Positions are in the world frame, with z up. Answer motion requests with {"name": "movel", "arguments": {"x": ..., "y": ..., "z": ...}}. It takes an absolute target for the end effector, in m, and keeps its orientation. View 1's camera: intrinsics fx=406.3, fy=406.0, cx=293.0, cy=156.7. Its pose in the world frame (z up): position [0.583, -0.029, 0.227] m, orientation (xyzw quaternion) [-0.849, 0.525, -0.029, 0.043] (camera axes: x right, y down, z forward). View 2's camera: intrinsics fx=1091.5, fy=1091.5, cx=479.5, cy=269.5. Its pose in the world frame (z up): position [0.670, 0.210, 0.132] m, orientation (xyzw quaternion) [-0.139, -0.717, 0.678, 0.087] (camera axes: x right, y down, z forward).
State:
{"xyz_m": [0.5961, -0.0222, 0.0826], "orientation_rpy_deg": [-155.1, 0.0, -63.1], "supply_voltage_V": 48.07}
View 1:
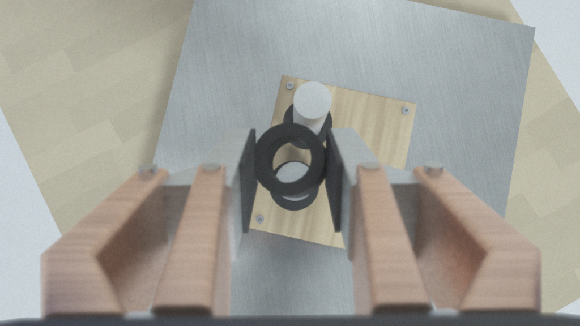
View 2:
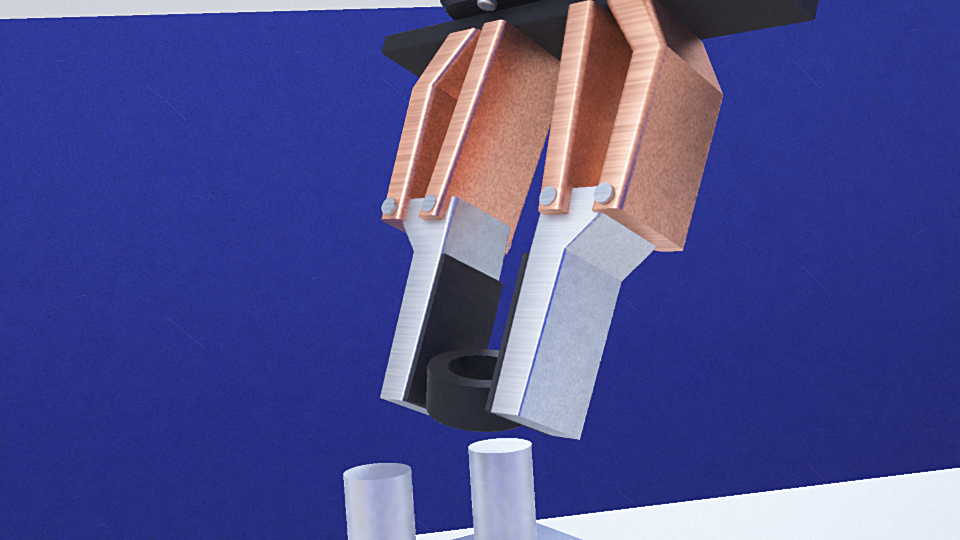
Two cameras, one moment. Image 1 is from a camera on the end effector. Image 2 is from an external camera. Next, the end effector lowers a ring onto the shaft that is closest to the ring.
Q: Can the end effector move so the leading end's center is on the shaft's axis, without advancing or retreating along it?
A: {"name": "movel", "arguments": {"x": 0.5909, "y": -0.0251, "z": 0.0826}}
